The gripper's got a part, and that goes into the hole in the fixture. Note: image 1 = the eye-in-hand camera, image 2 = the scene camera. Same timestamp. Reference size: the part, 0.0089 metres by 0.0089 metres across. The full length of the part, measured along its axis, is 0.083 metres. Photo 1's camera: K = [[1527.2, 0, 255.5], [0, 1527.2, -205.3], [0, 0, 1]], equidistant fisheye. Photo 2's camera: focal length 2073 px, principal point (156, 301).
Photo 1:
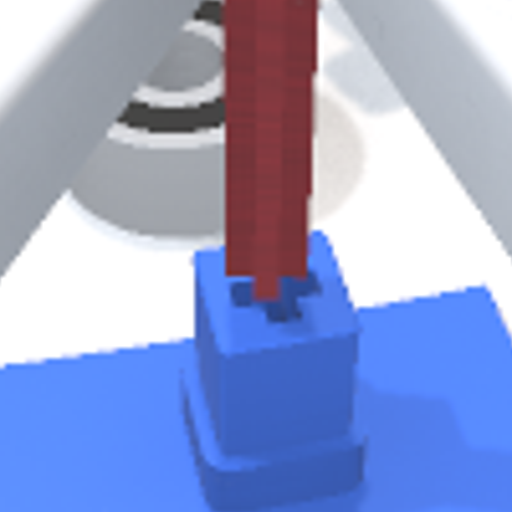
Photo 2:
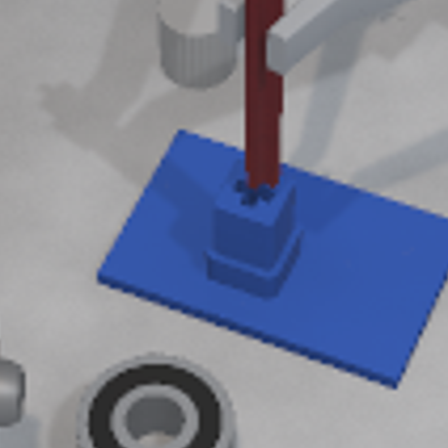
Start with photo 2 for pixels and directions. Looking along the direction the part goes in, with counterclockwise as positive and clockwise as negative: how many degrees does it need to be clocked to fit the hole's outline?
14°
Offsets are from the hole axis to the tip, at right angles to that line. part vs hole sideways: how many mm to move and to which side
2 mm, left
